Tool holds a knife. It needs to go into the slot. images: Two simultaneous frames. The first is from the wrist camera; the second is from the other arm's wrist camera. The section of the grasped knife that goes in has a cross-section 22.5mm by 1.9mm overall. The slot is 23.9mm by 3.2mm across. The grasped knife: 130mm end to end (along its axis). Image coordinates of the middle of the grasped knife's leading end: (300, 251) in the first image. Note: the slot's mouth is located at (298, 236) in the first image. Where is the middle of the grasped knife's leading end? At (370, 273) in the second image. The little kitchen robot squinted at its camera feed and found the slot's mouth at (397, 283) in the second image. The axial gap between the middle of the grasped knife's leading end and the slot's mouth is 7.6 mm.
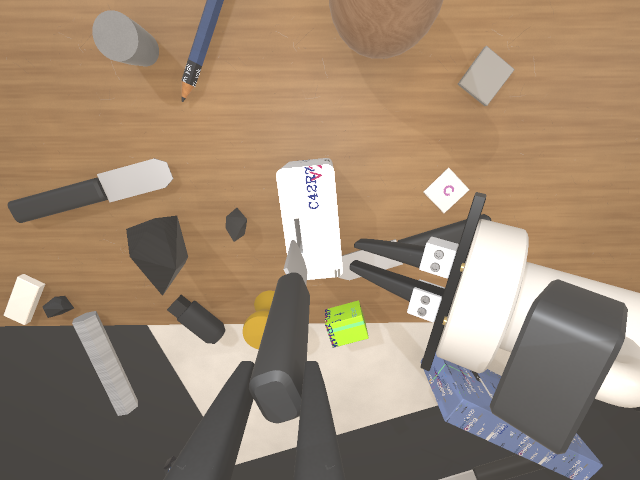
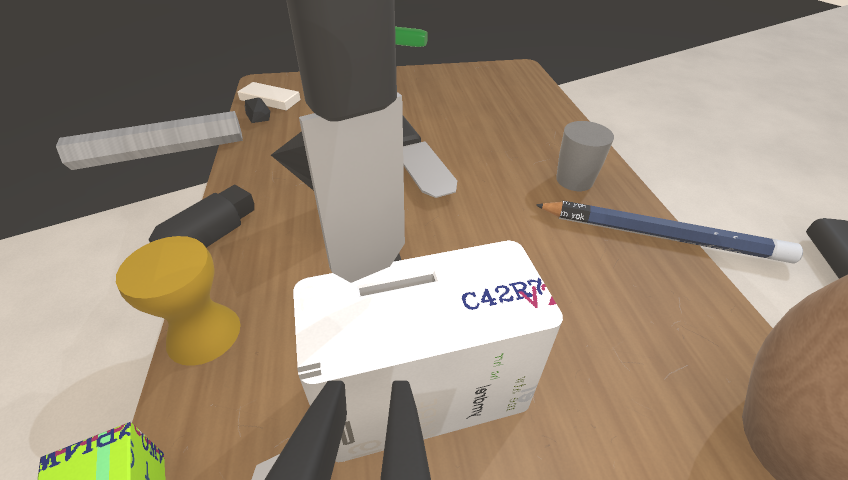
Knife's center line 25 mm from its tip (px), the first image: (297, 266)
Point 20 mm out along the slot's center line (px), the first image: (296, 246)
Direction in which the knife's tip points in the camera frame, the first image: [-0.03, -0.30, 0.95]
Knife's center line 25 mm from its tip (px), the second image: (363, 210)
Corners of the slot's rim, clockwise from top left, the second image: (358, 286), (432, 272), (435, 280), (360, 295)
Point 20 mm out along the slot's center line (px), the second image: (395, 237)
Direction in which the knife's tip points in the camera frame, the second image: [-0.03, 0.72, 0.70]
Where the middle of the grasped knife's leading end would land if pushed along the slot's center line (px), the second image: (372, 289)
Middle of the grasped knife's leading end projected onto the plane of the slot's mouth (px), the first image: (300, 248)

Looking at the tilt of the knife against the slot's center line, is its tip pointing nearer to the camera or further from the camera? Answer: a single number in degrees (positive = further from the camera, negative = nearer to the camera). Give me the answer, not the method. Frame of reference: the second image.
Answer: 1

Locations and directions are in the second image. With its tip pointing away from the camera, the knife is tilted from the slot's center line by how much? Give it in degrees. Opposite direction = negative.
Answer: 1

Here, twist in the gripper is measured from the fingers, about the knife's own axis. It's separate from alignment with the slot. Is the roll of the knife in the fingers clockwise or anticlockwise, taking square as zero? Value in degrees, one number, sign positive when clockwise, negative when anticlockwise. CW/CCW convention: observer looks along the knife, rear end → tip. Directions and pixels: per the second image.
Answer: -21

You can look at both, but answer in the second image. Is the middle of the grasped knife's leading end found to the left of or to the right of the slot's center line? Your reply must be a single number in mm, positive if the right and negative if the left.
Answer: -8

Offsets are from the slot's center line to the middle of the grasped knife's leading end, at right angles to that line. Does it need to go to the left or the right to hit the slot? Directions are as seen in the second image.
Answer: right

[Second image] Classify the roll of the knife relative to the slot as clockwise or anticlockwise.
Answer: Anticlockwise

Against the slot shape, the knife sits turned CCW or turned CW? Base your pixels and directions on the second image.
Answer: CCW

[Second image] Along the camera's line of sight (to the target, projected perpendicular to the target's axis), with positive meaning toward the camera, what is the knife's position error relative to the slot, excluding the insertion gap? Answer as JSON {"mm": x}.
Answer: {"mm": 2}
